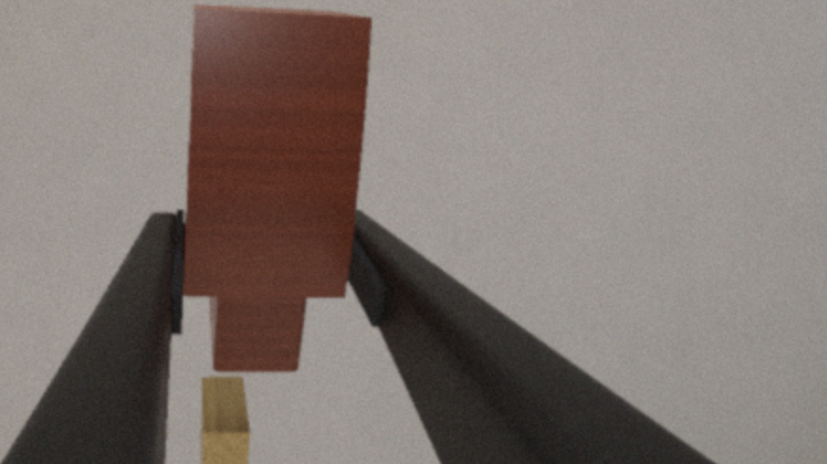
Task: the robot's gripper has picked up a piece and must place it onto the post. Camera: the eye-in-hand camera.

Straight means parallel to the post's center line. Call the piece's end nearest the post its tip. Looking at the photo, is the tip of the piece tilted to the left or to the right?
To the left.
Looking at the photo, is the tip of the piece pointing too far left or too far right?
It's pointing too far left.
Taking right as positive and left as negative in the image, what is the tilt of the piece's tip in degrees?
-1.9°
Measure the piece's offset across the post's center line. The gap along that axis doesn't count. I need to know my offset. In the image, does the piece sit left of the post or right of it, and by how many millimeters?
Right of it, 3.2 mm
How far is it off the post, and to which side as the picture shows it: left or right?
3.2 mm to the right
